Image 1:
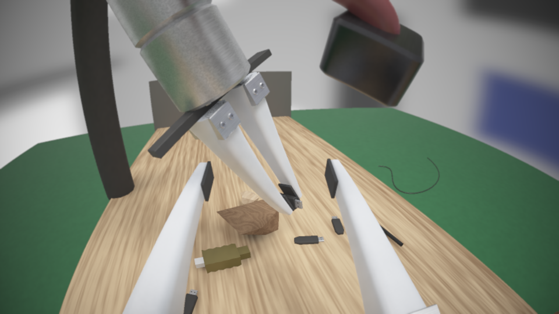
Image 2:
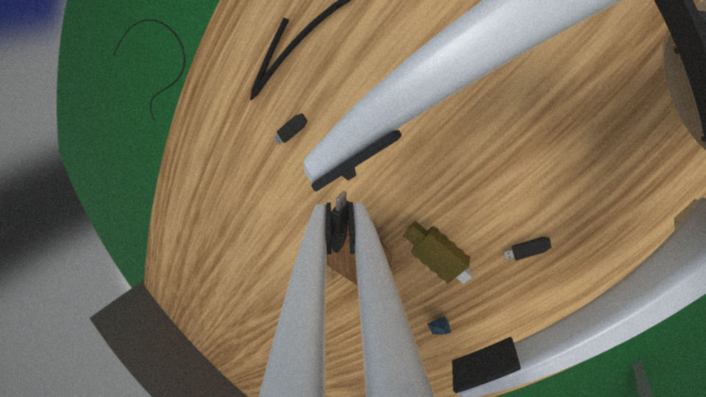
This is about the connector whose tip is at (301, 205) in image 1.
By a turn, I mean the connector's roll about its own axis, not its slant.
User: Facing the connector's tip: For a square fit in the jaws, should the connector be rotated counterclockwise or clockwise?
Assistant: counterclockwise
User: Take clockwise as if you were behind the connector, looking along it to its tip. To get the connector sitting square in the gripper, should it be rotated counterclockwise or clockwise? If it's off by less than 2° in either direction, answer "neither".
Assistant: clockwise
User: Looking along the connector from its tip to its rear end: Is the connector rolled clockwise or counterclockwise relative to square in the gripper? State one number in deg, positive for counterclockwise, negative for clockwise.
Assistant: -28.1
